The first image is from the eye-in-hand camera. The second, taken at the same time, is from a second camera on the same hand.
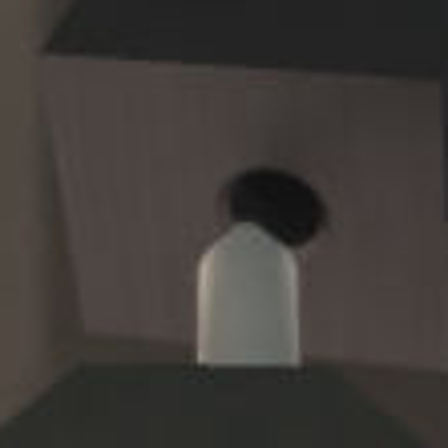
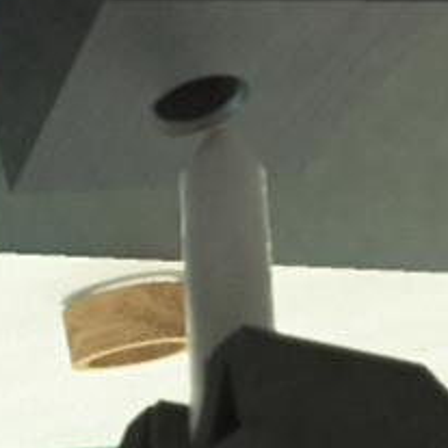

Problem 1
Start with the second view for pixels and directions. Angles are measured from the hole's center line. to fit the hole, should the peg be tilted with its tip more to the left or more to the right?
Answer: left
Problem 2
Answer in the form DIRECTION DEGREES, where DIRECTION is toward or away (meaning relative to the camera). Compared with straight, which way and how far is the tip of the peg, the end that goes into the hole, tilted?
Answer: away 11.0
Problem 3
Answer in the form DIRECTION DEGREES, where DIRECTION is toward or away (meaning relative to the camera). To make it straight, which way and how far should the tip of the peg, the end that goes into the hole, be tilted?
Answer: toward 11.0
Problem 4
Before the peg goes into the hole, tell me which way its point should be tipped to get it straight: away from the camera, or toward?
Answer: Toward
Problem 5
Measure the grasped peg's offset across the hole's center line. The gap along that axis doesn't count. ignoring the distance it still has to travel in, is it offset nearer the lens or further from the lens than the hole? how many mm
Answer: further from the lens, 0.8 mm
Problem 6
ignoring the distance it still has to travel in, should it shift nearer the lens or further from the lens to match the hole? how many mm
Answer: nearer the lens, 0.8 mm
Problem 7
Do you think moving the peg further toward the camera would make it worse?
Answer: No
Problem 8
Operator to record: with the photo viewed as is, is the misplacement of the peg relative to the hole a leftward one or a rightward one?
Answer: Rightward
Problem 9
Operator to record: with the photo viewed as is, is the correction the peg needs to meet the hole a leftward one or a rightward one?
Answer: Leftward
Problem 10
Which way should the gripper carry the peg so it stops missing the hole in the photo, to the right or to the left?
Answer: It should carry it to the left.
